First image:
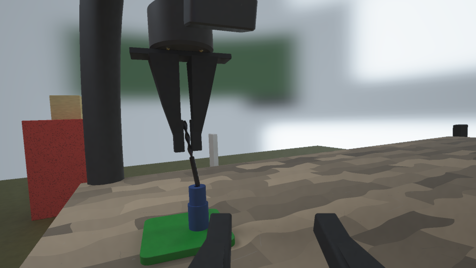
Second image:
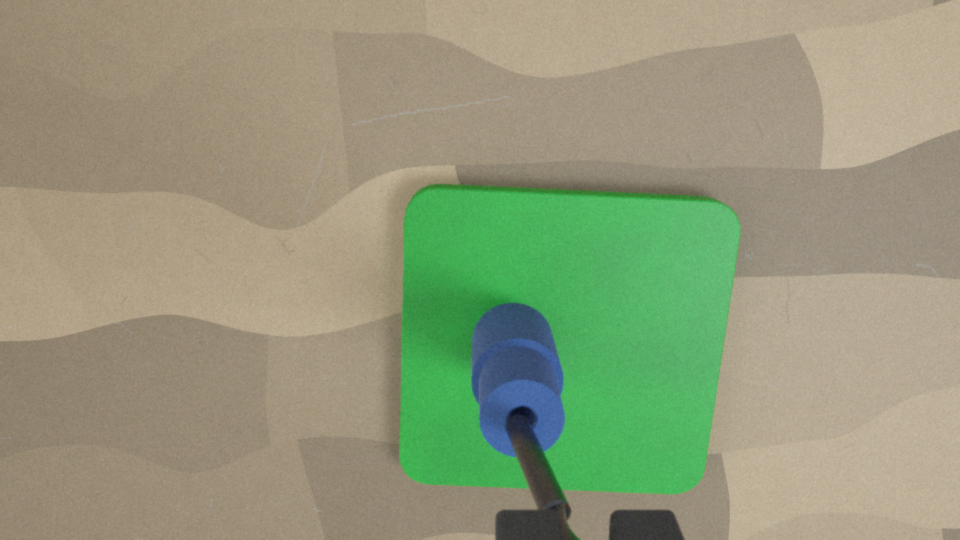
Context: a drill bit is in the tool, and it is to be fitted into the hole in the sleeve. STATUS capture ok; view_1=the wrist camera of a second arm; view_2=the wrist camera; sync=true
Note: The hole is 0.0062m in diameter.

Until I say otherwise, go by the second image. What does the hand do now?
Tilt the drill bit's back end 9° left, pivoting on its leading end. Shift the drill bit 1 mm right and 1 mm to the near side. Then slide it straight in.
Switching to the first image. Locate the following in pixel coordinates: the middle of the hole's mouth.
(197, 186)
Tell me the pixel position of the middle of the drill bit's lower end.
(197, 185)
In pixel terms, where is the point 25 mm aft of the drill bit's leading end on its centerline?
(193, 164)
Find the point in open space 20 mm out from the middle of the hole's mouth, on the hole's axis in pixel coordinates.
(196, 169)
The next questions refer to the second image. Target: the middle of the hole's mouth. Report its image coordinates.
(522, 419)
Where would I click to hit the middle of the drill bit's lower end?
(517, 424)
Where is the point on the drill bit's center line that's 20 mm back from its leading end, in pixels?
(538, 472)
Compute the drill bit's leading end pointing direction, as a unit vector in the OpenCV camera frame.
[-0.16, -0.27, 0.95]
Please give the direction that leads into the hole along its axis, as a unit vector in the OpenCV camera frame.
[0.00, -0.28, 0.96]
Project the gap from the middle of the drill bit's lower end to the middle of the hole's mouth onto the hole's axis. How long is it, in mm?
1 mm
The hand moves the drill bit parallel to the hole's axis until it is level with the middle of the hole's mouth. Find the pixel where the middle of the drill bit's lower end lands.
(517, 423)
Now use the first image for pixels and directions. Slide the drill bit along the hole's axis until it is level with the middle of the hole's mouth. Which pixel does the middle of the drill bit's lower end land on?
(197, 185)
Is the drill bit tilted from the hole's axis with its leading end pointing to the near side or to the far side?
Far side
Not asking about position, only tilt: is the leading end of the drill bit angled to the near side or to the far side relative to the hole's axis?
Far side
